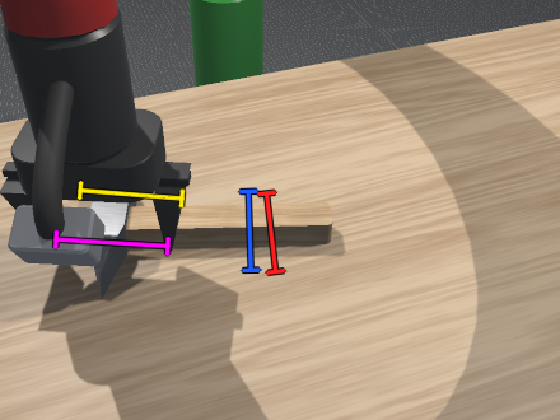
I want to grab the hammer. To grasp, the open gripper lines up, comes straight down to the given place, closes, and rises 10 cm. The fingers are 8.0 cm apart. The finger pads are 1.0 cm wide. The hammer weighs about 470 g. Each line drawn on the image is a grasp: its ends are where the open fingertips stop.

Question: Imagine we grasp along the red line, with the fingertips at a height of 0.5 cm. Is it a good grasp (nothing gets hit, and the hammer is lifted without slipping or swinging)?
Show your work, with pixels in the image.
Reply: Open fingertips: (266, 193) and (275, 271)
Way in: clear.
The fingers overlap it by 1.4 cm from their tips.
Width at the pads: 2.4 cm
Once gripped, the pads press on it head-on.
Weight: about 470 g
Center of mass: (121, 221), 10.9 cm horizontally from the middle of where it's gripped
That's more twist than the pads can resist.
Answer: No
